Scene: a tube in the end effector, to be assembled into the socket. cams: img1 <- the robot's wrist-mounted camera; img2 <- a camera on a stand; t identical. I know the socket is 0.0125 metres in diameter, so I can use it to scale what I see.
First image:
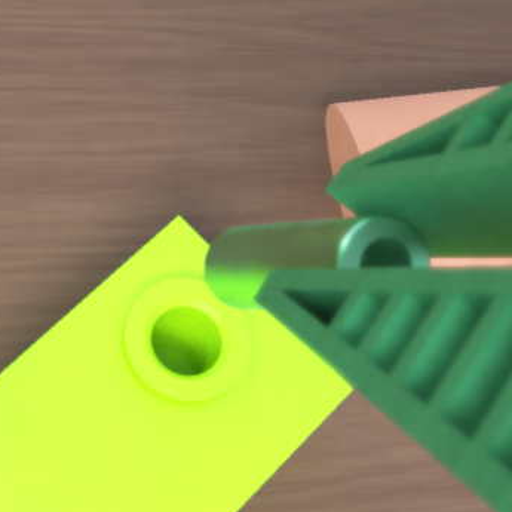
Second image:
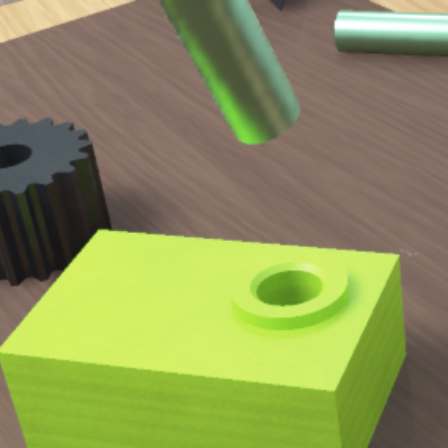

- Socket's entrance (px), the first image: (188, 338)
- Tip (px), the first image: (242, 267)
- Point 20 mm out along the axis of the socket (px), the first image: (219, 298)
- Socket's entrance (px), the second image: (289, 283)
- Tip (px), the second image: (266, 117)
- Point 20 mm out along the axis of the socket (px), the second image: (275, 188)
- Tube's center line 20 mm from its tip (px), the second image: (215, 24)
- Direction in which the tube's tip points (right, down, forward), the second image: [0.35, 0.58, 0.74]
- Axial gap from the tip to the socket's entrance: 33.4 mm
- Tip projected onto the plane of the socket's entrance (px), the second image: (289, 283)
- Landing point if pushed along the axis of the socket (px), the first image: (187, 338)

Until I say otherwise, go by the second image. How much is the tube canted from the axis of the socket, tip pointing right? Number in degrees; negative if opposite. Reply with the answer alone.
17.0

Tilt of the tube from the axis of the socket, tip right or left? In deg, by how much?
Right, 17.0°

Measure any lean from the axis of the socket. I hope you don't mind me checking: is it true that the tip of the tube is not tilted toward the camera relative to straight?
Yes
